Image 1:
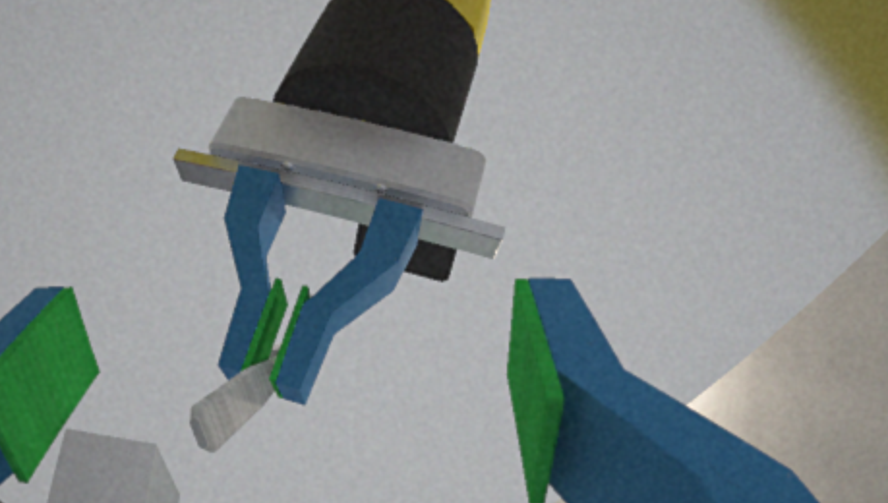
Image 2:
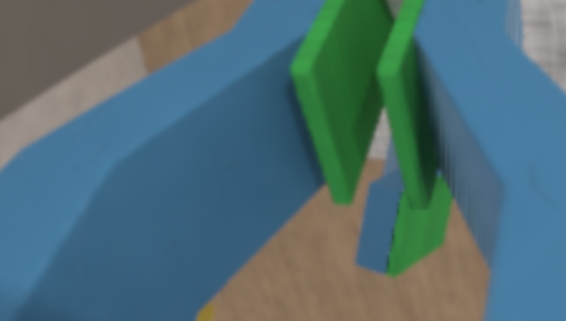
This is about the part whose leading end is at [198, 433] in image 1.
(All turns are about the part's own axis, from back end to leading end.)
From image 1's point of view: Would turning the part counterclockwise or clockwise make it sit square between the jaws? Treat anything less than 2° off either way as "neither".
Clockwise
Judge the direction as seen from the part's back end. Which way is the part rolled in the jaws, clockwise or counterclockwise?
Clockwise
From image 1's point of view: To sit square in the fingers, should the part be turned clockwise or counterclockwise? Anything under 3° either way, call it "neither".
Clockwise
